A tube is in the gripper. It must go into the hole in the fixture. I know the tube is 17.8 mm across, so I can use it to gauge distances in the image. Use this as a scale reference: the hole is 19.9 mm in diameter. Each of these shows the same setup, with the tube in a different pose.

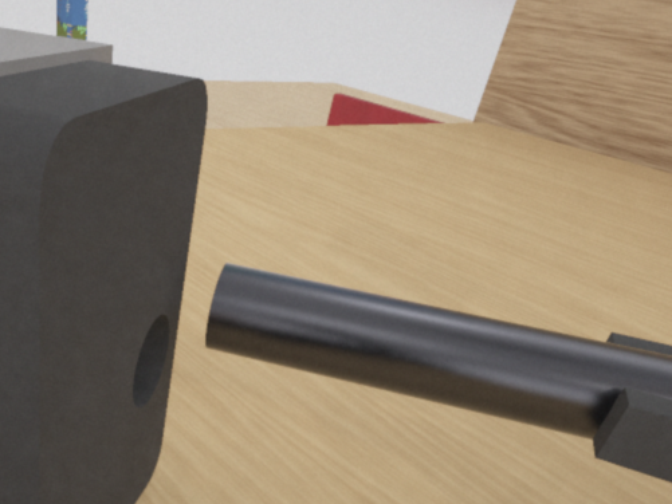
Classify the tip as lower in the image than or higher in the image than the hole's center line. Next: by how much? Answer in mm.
14.4 mm higher

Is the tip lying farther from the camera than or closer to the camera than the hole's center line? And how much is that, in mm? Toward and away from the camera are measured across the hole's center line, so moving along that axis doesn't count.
6.6 mm farther

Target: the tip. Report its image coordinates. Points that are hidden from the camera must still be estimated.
(217, 306)

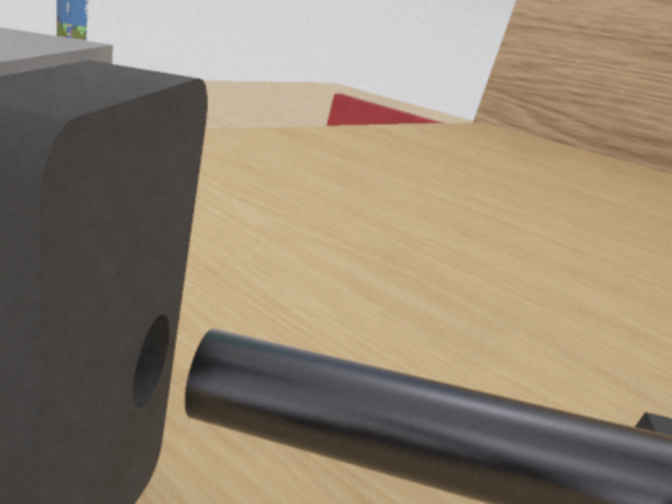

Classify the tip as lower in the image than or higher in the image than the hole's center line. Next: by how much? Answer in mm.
0.5 mm higher

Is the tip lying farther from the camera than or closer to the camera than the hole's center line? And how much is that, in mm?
6.5 mm closer

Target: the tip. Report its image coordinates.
(202, 373)

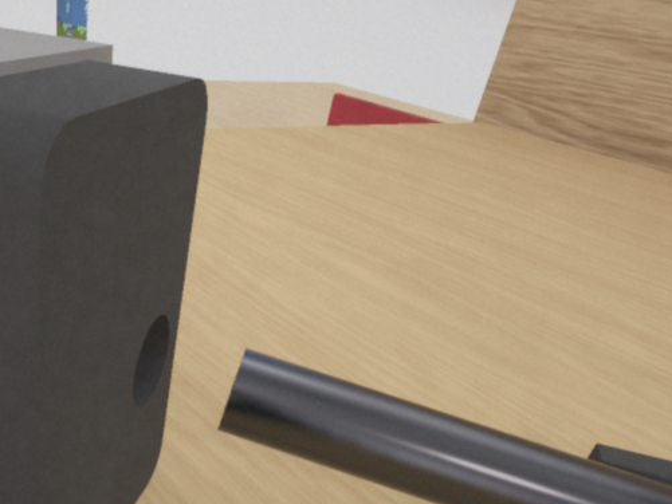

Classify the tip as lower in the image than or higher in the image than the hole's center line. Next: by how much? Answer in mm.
0.9 mm lower

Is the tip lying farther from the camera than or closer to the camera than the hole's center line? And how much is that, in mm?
3.0 mm farther

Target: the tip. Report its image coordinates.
(231, 389)
